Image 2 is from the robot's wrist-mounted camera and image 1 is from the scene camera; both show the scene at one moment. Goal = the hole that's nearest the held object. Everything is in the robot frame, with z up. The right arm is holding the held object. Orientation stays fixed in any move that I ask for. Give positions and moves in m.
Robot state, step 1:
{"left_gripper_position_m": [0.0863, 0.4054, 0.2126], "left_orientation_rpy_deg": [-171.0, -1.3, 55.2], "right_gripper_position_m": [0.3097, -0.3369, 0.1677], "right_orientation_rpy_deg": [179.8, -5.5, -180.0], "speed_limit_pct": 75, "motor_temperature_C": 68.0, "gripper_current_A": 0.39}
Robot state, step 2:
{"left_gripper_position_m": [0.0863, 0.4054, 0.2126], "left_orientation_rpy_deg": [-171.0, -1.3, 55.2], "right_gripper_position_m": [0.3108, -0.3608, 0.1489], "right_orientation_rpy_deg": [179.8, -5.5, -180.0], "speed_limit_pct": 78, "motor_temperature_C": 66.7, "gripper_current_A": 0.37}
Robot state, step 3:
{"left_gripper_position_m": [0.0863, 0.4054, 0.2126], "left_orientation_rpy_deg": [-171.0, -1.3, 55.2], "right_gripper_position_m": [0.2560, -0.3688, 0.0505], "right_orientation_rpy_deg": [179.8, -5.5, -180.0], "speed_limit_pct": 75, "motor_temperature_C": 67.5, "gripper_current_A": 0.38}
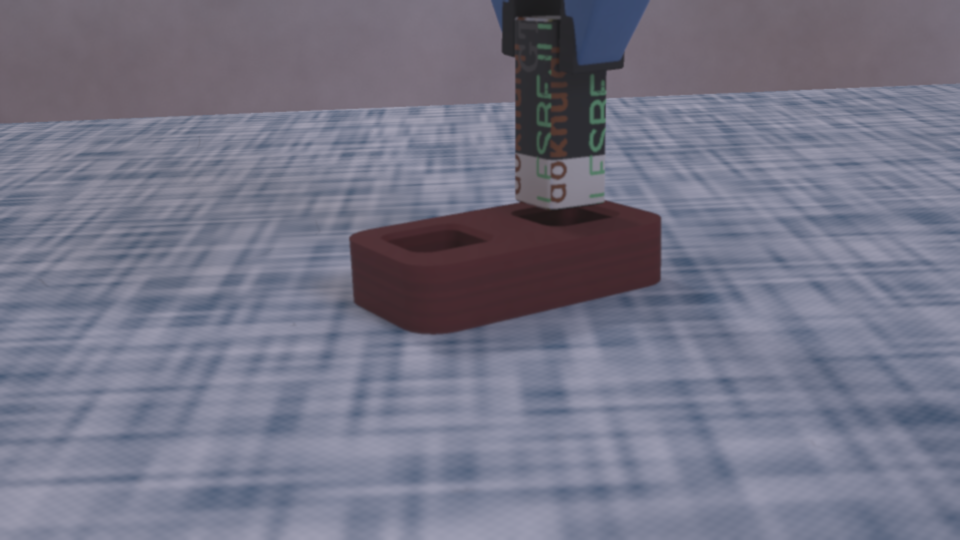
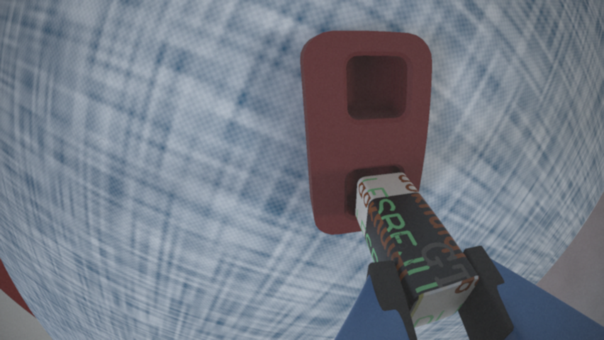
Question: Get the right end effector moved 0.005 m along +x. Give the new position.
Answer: [0.2610, -0.3688, 0.0505]
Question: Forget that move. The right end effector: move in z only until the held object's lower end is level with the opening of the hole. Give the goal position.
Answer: [0.2560, -0.3688, 0.0476]
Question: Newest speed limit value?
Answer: 75%
